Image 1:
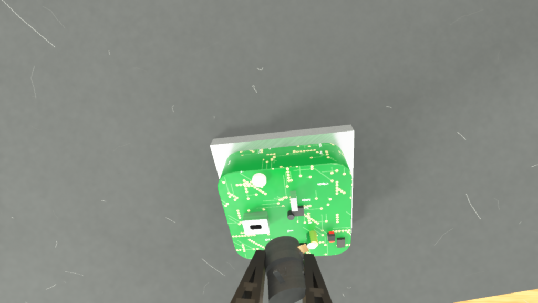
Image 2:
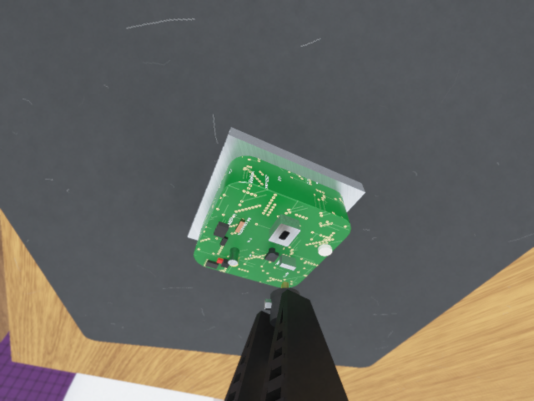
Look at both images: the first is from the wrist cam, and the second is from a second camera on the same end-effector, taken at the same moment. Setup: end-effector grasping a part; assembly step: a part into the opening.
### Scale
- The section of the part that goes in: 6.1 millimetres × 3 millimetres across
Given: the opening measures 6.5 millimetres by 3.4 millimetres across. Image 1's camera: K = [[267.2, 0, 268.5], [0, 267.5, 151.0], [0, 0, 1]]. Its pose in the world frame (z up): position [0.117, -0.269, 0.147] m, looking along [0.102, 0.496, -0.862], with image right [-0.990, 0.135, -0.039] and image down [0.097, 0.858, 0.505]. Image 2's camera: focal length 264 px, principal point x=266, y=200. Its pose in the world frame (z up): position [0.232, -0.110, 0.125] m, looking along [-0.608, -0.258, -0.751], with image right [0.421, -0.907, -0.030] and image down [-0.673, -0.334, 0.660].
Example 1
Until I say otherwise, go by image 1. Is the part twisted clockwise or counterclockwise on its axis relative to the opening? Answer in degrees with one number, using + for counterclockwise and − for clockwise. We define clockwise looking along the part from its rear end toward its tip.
17
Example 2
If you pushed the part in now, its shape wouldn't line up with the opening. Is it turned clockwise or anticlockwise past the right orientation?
It's turned anticlockwise past it.
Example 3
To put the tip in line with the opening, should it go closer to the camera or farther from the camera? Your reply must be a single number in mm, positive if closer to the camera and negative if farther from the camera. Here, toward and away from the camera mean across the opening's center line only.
-10
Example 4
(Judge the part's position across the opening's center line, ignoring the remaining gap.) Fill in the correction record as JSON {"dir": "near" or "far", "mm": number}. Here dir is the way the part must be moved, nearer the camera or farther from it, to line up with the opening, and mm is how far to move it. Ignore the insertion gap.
{"dir": "far", "mm": 10}
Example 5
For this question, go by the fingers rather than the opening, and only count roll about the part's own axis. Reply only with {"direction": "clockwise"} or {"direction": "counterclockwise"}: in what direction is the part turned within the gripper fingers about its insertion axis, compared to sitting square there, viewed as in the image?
{"direction": "counterclockwise"}
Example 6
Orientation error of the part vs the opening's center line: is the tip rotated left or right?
left
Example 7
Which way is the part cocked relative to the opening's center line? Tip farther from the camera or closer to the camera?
farther
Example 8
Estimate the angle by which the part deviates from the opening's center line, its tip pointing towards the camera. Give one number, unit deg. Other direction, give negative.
-5
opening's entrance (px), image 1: x=255, y=227
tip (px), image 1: x=280, y=239
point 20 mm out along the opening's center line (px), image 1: x=252, y=256
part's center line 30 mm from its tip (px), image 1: x=287, y=295
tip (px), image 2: x=284, y=284
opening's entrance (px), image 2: x=284, y=235
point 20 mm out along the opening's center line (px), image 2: x=285, y=269
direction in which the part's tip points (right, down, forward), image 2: [0.01, -0.75, 0.67]
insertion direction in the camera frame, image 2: [0.03, -0.66, 0.75]
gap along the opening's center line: 17 mm
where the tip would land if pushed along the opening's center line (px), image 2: x=284, y=256
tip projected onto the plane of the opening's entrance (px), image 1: x=280, y=215
